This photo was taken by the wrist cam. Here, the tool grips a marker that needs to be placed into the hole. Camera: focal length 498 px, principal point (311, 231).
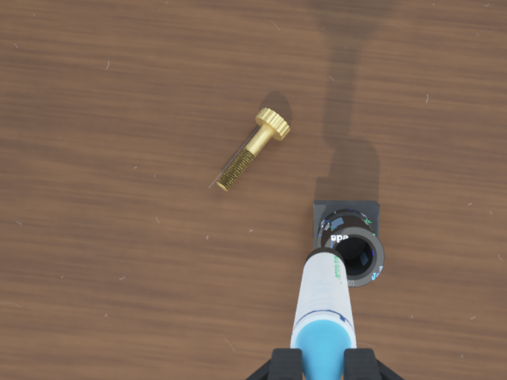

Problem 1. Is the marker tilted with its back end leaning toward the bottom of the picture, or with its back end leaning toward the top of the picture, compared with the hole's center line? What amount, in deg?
0°
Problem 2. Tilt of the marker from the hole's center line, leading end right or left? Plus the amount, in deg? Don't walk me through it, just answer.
Right, 2°
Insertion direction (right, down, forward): [0.00, -0.18, 0.98]
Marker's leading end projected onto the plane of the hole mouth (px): (323, 251)
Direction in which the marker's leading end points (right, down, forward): [0.03, -0.18, 0.98]
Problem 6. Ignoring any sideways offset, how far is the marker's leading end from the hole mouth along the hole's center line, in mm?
Can't tell exactly from nearly end-on: about 22 to 50 mm. A side view would settle it.
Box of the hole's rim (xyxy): [333, 237, 373, 276]
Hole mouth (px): (353, 257)
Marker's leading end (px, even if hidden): (324, 266)
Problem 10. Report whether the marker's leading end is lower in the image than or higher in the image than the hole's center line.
Higher
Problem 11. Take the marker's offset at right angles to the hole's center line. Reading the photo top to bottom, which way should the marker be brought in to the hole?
Toward the bottom
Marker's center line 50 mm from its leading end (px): (324, 298)
